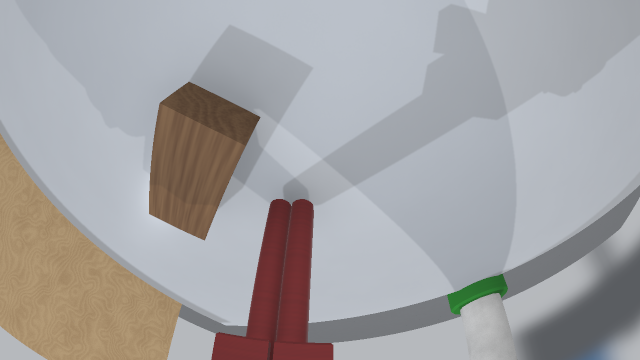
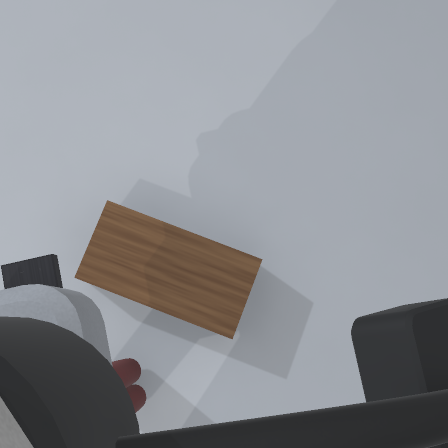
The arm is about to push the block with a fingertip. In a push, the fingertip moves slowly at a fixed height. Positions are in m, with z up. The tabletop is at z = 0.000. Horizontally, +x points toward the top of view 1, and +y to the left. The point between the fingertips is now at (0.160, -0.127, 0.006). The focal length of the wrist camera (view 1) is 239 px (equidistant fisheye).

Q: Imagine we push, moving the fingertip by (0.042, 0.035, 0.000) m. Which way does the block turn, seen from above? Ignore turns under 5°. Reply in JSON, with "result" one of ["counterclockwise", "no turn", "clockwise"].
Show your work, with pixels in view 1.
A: The push goes from (292, 207) to (220, 150).
In view 1, it goes mostly left.
The center of mass is at (193, 171). Projected to the push's height, it's at (198, 163).
The push's line passes above the center of mass.
Pushing left, above the center of mass, turns it counterclockwise.
Answer: {"result": "counterclockwise"}
